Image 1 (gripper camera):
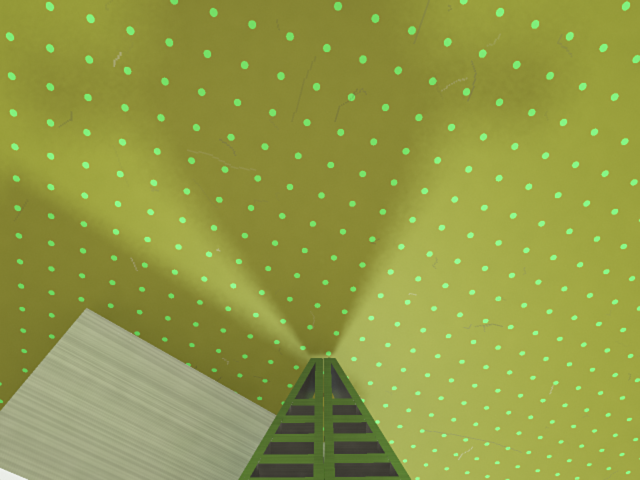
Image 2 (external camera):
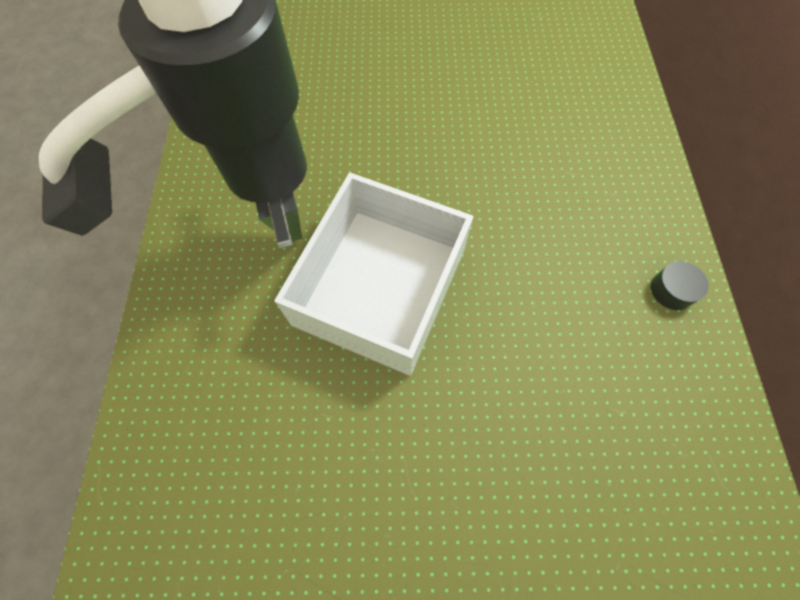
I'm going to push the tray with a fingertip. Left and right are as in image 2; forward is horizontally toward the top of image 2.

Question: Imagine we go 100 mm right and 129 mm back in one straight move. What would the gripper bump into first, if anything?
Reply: The tray
